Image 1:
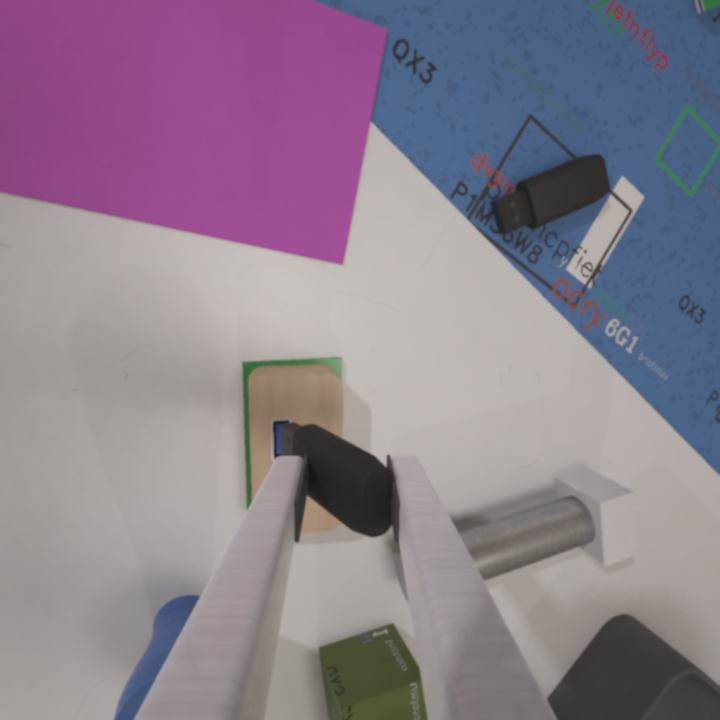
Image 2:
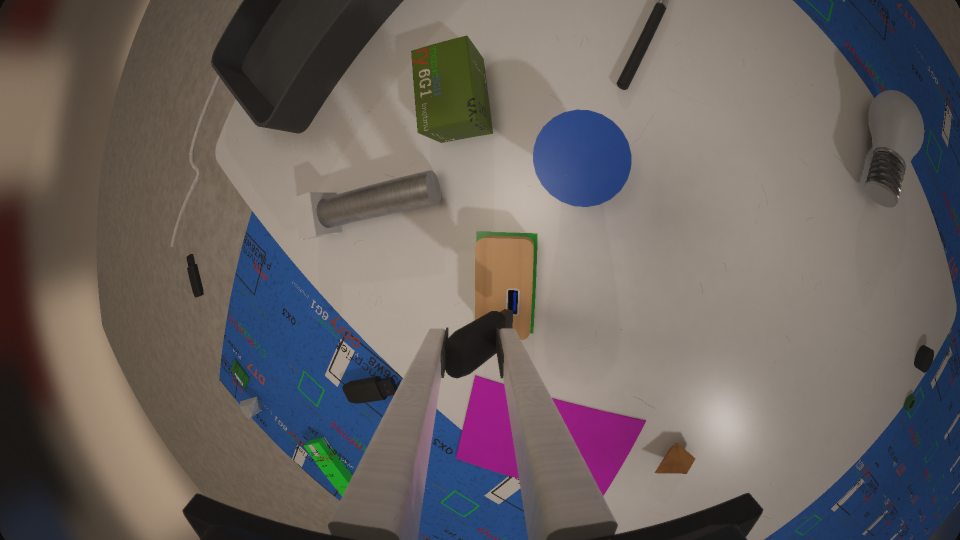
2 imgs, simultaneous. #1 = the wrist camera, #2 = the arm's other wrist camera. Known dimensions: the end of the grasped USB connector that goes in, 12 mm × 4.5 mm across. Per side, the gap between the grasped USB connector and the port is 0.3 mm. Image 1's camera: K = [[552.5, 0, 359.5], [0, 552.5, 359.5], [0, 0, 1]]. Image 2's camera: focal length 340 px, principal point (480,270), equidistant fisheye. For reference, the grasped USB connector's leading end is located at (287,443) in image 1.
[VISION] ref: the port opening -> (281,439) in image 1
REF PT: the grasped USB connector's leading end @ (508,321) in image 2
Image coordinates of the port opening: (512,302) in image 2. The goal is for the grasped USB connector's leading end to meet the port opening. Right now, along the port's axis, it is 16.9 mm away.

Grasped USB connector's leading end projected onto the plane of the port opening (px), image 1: (283,425)
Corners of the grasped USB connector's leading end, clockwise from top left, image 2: (504,308), (513,310), (512,334), (503,333)
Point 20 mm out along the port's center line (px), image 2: (509,314)
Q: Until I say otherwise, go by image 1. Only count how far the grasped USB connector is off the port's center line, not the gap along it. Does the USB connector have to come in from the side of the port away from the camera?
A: No
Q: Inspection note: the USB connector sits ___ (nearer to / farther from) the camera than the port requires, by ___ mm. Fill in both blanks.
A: Nearer to, 4 mm
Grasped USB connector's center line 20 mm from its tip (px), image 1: (321,465)
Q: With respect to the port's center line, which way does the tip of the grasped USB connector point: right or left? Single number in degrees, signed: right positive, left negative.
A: -20
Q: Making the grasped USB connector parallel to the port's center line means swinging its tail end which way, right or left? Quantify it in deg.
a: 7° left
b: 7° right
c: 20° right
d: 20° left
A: d
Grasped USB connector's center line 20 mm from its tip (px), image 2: (487,336)
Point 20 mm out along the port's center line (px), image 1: (286,463)
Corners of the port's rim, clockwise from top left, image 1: (272,420), (289,419), (290,458), (273,459)
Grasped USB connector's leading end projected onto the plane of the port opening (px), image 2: (511,310)
